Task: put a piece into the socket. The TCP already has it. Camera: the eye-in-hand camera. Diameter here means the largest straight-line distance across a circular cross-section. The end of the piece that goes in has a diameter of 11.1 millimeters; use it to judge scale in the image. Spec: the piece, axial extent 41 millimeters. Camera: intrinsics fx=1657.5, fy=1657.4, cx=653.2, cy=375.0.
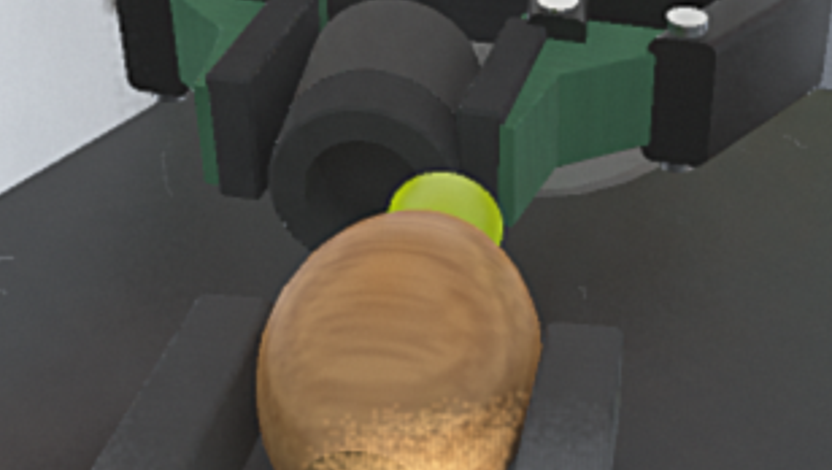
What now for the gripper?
Swing the piece's back end 3° to the right, pivoting on its tip. Move the piece 8.7 mm to the left and 8.3 mm away from the viewer. Then guide it straight in.
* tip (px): [446, 219]
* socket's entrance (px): [363, 192]
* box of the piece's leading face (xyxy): [393, 172, 499, 264]
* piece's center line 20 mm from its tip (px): [411, 340]
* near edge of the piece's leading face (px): [458, 175]
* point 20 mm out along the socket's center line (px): [332, 300]
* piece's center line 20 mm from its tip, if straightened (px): [421, 341]
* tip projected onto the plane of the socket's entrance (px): [461, 148]
